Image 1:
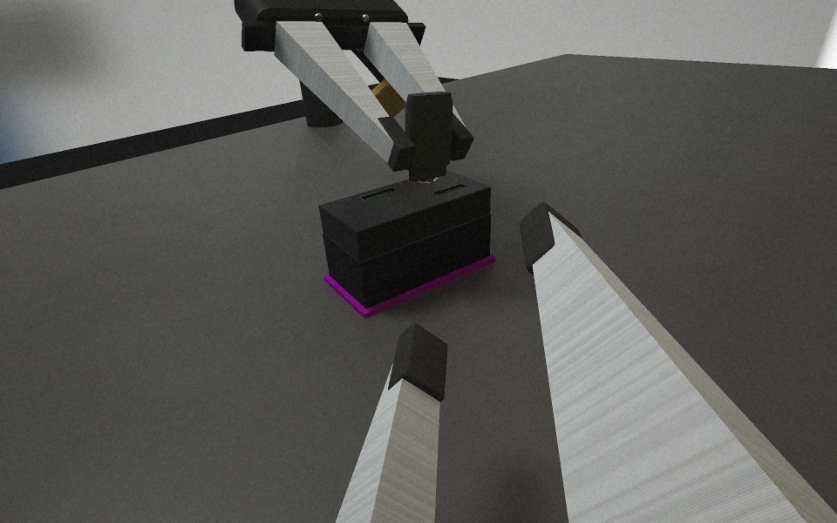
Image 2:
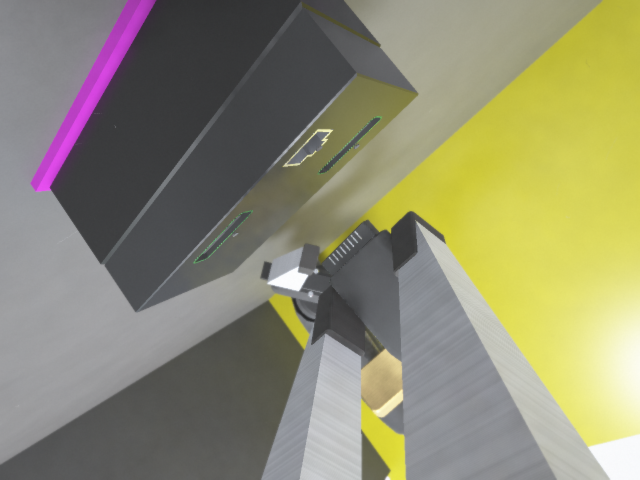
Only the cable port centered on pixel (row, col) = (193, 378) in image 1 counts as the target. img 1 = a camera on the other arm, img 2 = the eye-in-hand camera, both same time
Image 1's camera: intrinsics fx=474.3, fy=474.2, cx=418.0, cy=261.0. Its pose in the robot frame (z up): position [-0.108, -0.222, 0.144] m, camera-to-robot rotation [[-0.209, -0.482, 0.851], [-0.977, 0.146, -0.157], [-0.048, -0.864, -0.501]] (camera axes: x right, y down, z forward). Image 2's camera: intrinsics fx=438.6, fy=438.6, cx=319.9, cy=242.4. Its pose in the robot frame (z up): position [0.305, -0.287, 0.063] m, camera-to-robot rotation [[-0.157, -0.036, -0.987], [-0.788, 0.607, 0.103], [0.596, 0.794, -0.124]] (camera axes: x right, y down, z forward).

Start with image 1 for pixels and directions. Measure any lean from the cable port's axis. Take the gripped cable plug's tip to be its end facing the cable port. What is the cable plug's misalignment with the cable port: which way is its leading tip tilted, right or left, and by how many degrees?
Left, 4 degrees

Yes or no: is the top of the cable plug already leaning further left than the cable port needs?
no

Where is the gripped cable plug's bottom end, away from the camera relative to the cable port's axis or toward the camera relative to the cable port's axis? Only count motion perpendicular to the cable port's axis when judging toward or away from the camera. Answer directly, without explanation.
toward

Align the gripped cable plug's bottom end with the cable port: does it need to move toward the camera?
no

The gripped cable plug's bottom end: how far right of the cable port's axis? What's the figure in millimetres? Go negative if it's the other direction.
30.6

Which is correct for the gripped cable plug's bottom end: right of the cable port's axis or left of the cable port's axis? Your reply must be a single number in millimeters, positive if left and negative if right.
-30.6

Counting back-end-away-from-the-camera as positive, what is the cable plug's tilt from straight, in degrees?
3 degrees

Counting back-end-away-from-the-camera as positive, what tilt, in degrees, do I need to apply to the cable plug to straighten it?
-3 degrees
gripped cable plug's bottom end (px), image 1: [427, 177]
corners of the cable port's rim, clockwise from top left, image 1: [360, 197], [392, 187], [397, 190], [364, 200]
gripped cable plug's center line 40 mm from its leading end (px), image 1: [429, 105]
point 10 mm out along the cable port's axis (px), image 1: [377, 179]
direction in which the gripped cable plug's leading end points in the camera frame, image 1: [-0.02, 0.89, 0.46]
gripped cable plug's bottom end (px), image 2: [343, 241]
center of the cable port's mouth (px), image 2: [222, 237]
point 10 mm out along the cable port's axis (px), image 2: [241, 264]
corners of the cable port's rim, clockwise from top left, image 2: [240, 213], [253, 210], [206, 258], [193, 263]
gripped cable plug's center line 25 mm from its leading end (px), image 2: [390, 295]
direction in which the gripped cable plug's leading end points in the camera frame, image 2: [-0.65, -0.75, 0.17]
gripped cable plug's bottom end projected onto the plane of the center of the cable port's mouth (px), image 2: [311, 199]
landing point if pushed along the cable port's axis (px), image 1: [429, 208]

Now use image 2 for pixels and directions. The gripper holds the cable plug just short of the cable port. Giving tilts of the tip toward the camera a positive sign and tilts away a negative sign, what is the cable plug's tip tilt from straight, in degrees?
-3°

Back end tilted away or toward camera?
toward

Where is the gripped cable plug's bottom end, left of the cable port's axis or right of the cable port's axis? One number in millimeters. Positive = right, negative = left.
30.7

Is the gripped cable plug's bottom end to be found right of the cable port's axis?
yes
